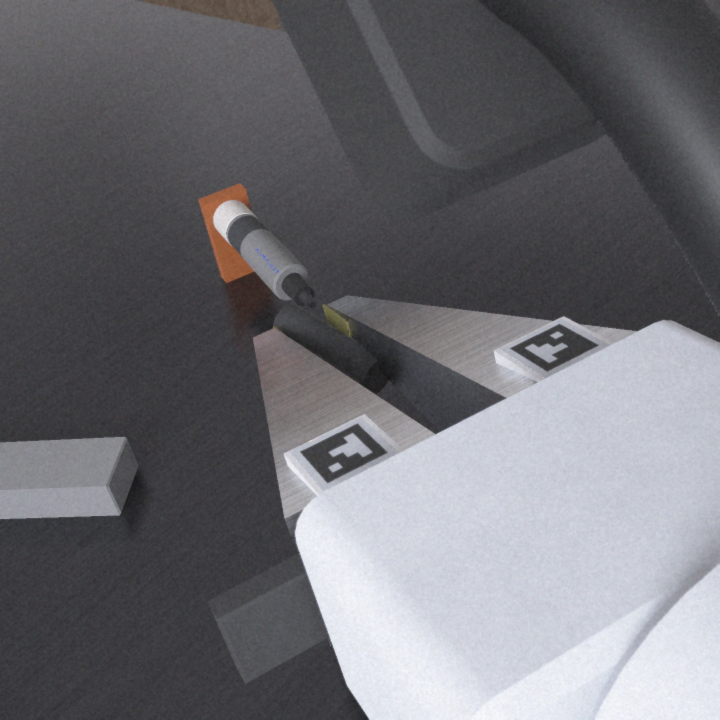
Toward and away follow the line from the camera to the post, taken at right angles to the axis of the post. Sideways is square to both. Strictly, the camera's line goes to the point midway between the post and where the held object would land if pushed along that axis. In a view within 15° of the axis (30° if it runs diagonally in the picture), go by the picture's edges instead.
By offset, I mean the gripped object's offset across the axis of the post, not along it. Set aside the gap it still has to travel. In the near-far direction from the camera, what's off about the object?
It's too near the camera.
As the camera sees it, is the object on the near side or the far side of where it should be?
the near side
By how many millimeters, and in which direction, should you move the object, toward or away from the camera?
5.9 mm away from the camera
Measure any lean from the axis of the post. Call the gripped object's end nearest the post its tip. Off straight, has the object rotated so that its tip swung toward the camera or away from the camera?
Toward the camera
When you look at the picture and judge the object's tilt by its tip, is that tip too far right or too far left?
The tip is too far left.
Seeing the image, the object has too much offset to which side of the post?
The left
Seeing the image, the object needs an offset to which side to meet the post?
The right
